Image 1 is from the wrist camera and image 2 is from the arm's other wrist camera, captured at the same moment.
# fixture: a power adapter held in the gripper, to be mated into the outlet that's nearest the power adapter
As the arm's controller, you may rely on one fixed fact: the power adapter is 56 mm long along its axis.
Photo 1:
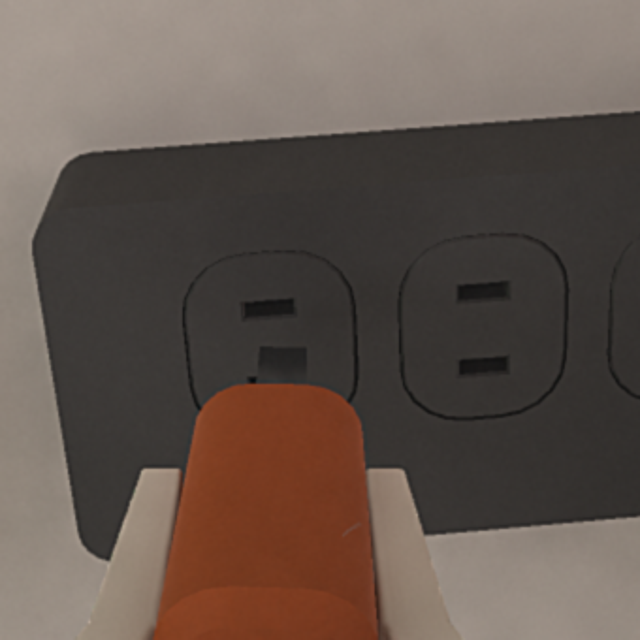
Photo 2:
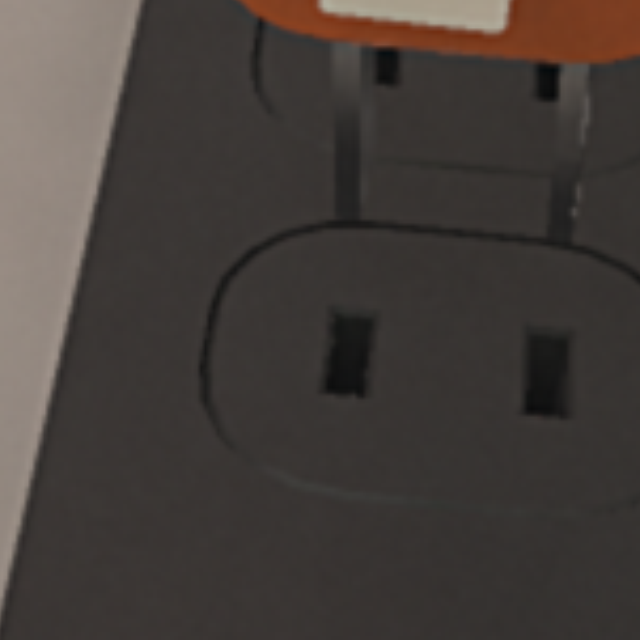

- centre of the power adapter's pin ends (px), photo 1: [282, 392]
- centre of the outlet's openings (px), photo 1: [271, 347]
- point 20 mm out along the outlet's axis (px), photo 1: [276, 429]
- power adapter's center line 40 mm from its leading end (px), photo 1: [271, 602]
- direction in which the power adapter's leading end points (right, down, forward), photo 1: [0.01, -0.28, 0.96]
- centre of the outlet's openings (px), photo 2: [448, 361]
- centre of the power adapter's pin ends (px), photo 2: [458, 198]
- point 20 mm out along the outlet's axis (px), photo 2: [482, 120]
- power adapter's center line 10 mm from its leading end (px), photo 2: [464, 75]
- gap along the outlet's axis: 12.8 mm
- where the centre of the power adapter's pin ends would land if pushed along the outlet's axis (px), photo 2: [438, 347]
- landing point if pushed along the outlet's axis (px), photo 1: [279, 342]
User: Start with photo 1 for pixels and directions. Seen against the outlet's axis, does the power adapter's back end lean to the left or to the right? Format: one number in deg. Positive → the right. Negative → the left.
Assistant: -4
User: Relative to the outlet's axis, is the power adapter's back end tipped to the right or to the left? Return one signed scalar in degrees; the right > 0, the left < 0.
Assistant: -4
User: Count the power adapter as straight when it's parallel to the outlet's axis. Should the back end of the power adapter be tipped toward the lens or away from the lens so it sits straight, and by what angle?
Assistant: Away from the lens, 4°
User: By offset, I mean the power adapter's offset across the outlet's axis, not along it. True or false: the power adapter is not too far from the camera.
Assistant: True
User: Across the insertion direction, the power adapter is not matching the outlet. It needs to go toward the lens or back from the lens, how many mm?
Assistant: Back from the lens, 0.7 mm.
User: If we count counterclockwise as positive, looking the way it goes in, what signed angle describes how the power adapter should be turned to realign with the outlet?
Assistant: 5°
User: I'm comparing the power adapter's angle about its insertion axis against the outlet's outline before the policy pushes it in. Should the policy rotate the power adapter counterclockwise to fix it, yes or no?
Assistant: Yes.
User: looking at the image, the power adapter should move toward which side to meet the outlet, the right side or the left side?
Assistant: the left side
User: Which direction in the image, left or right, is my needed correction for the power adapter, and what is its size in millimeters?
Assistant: Left, 1.1 mm
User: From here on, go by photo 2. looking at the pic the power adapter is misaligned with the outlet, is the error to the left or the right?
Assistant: to the left
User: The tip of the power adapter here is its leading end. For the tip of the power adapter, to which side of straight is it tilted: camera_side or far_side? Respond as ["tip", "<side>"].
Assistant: ["tip", "far_side"]
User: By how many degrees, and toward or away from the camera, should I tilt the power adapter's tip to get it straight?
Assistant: 4 degrees, toward the camera.
